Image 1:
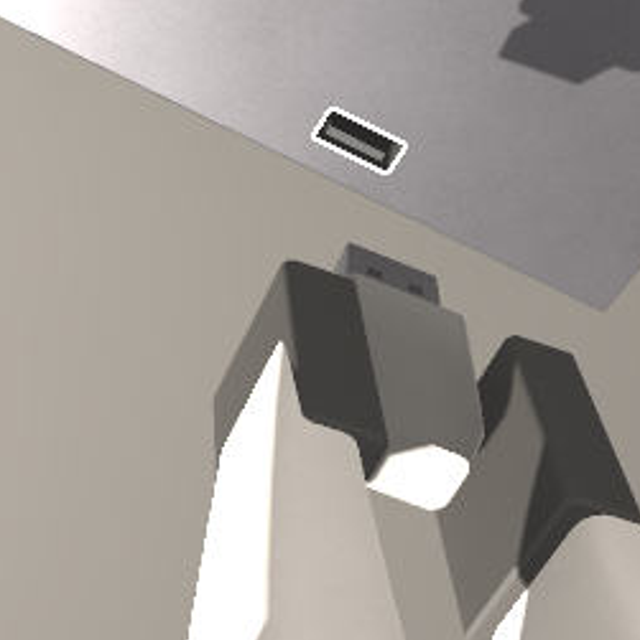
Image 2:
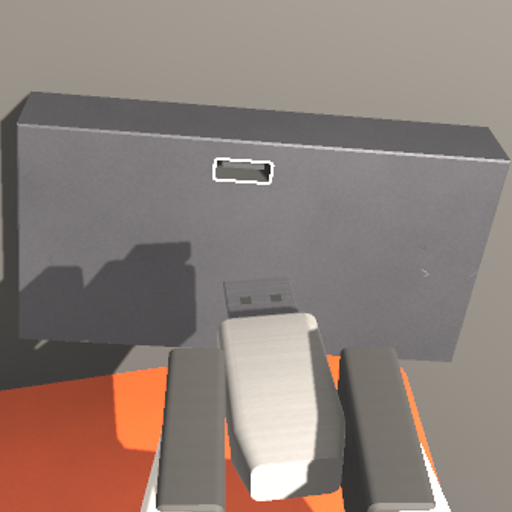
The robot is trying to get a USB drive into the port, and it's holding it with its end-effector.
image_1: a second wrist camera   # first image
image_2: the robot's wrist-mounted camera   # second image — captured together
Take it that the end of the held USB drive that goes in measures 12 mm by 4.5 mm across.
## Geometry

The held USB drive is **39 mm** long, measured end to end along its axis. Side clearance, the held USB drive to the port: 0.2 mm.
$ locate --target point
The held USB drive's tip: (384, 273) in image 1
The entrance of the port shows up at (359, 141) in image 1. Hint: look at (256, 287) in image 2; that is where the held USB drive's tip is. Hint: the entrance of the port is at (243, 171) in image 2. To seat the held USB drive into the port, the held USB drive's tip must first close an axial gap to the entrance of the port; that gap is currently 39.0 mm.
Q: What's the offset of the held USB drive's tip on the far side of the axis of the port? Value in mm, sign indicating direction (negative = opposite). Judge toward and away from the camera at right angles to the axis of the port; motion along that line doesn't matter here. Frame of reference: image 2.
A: 0.4
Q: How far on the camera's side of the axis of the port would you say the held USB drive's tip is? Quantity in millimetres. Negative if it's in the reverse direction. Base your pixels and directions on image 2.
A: -0.4
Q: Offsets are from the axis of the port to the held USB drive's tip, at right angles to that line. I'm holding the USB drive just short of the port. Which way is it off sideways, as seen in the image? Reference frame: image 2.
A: Right.
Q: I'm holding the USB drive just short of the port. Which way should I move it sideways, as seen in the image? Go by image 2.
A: Left.
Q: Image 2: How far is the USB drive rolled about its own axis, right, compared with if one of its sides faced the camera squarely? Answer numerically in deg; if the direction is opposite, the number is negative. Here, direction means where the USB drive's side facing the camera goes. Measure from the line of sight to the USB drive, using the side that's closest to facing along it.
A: 10
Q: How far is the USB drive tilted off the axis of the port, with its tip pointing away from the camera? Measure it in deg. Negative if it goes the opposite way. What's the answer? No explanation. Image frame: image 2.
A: -1
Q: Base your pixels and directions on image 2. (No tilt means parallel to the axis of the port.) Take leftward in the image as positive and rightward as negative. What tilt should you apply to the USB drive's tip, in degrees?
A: -5°
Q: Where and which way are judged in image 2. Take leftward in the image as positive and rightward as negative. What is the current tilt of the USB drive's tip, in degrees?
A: 5°
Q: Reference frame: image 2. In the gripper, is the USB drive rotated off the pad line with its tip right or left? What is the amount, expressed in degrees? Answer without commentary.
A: 6° left
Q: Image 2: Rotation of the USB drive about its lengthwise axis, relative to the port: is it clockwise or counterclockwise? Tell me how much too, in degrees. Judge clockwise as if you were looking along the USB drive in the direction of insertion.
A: 6° counterclockwise
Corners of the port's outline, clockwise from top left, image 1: (332, 109), (404, 145), (386, 172), (314, 136)
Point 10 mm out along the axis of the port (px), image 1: (366, 171)
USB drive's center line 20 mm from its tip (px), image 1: (391, 360)
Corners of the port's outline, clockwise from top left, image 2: (216, 159), (271, 163), (268, 182), (214, 178)
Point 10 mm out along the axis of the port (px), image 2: (245, 196)
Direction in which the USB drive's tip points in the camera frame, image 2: [-0.12, -0.43, 0.90]
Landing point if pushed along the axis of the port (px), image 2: (245, 172)
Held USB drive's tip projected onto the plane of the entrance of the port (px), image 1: (356, 137)
